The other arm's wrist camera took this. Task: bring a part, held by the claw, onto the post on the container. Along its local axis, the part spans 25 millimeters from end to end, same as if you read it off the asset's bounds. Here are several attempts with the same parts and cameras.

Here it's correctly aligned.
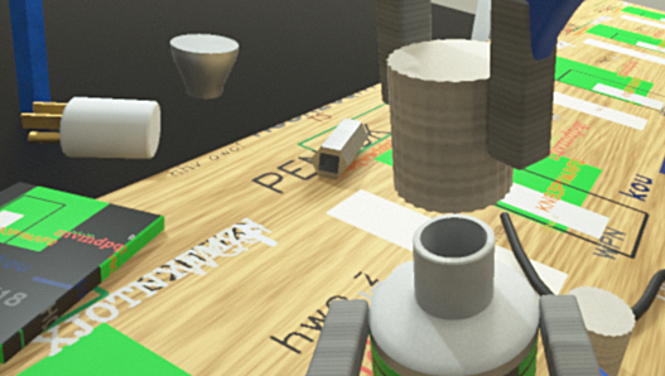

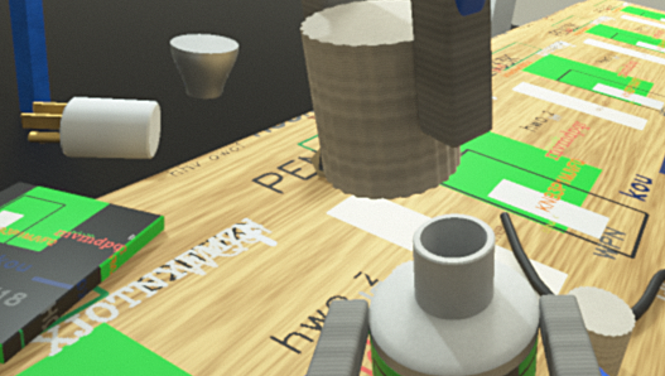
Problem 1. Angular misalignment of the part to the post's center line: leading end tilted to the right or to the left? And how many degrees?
2 deg right
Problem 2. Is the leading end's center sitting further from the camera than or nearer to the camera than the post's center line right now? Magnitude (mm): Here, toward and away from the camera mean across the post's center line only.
9.9 mm nearer

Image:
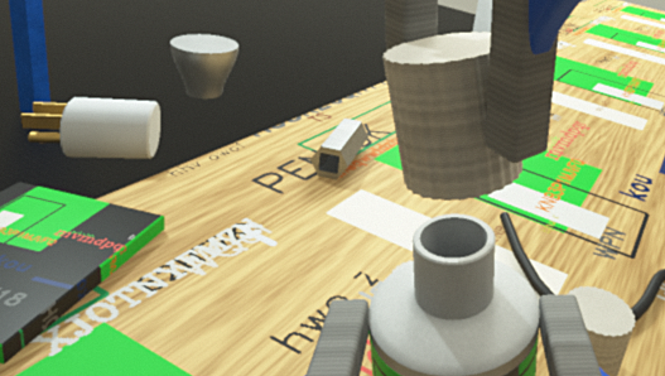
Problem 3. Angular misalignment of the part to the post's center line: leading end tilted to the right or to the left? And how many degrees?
7 deg right
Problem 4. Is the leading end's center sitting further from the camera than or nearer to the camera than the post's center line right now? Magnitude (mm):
0.3 mm further

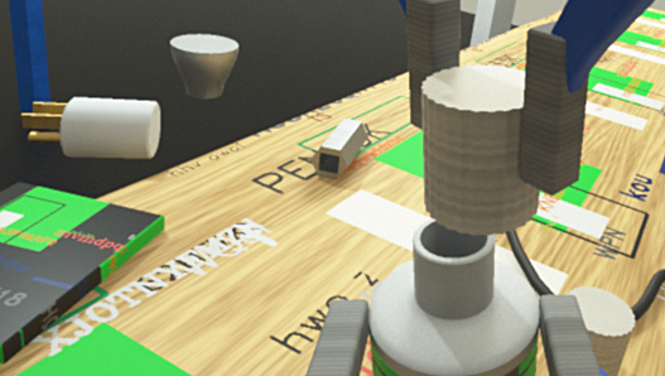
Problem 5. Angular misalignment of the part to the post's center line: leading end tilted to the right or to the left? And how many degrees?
0 deg
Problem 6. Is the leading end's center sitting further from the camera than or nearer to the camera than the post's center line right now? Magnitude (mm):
2.1 mm further

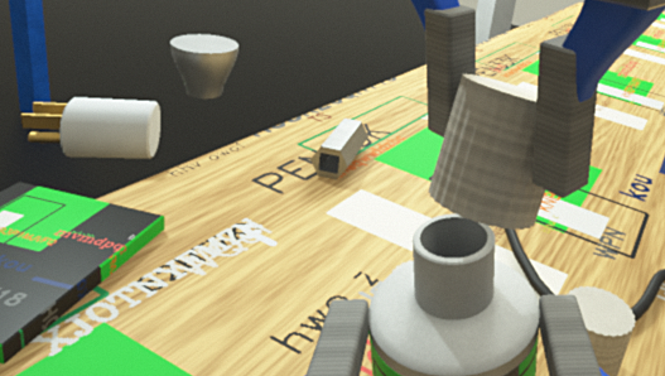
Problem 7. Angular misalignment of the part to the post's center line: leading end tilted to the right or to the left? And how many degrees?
16 deg left
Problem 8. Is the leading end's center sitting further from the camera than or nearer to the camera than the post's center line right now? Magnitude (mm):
4.6 mm further

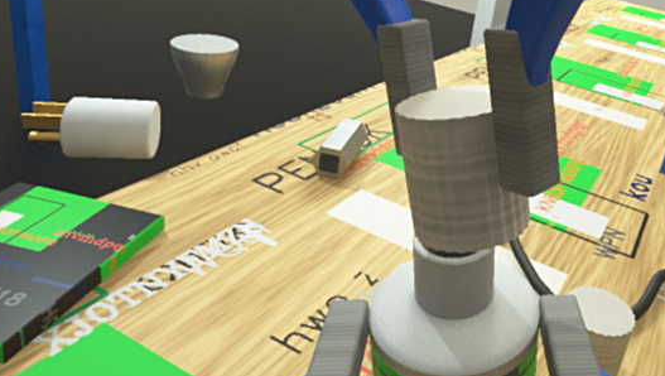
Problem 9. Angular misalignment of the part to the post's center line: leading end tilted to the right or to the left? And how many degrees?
7 deg right
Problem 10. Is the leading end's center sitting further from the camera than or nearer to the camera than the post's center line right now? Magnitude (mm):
2.2 mm nearer

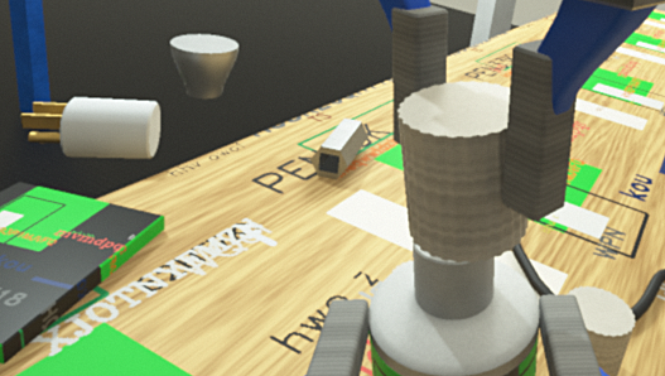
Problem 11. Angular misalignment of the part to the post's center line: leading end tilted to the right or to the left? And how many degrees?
2 deg right
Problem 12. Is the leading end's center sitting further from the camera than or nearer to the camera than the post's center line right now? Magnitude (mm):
3.4 mm nearer

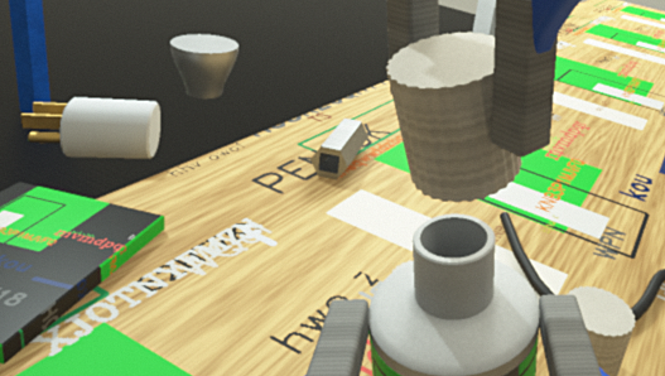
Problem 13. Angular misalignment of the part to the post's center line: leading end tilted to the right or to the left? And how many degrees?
8 deg right
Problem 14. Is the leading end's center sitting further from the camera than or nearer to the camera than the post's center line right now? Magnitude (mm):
7.5 mm further
